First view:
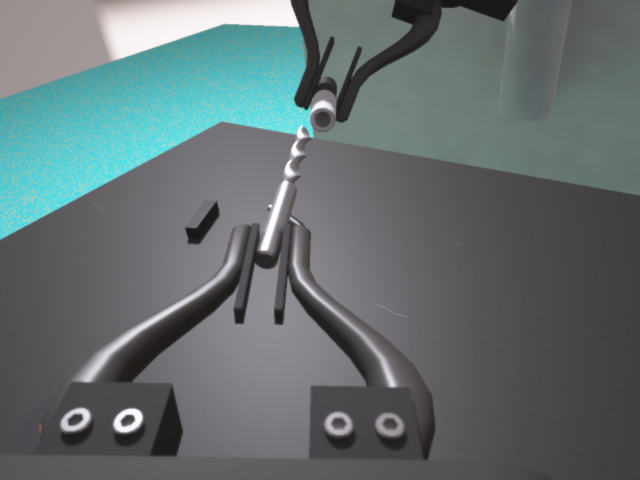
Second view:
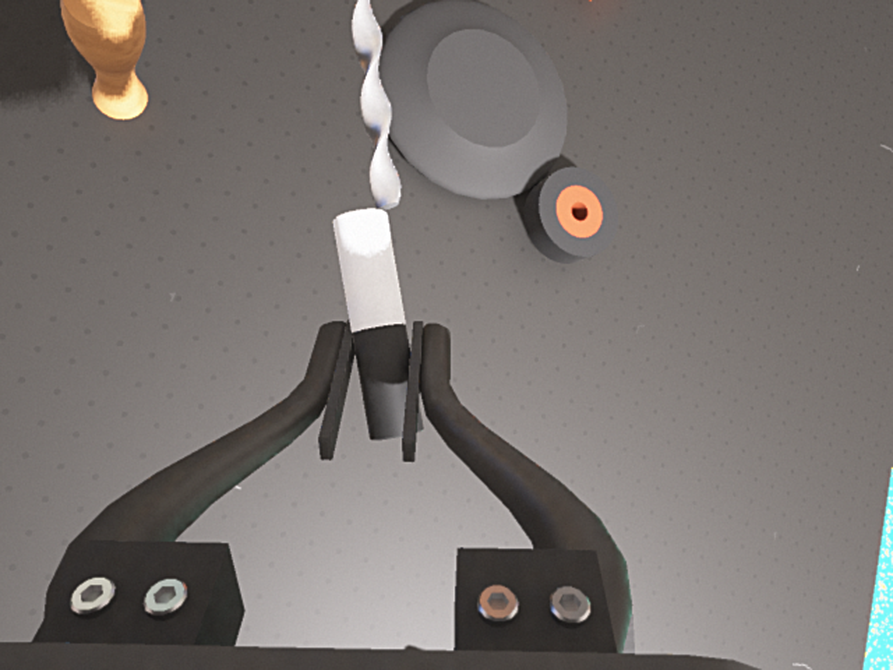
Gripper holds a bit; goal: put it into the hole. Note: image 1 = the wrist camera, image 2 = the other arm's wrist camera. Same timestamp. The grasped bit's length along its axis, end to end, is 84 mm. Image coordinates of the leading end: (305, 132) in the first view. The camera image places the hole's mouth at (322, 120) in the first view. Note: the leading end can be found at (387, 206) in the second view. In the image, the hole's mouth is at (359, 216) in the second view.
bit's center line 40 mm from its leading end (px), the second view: (365, 18)
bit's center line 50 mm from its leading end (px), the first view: (285, 195)
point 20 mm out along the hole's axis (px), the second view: (342, 116)
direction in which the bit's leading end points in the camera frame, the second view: [0.13, 0.99, -0.09]
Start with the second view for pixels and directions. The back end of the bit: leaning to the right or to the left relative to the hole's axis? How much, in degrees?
right, 3.0 degrees
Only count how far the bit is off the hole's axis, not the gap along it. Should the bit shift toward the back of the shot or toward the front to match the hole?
Toward the front
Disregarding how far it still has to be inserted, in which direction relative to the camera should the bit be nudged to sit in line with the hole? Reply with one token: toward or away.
toward
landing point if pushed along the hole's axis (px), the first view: (305, 130)
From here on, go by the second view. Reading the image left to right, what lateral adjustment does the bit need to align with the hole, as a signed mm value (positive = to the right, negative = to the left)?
-5.8 mm
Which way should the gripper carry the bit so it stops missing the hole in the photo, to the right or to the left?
It should carry it to the left.
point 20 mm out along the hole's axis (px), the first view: (320, 140)
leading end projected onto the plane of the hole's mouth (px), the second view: (389, 218)
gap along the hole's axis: 2.5 mm
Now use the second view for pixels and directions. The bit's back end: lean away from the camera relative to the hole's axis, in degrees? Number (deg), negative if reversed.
0.8
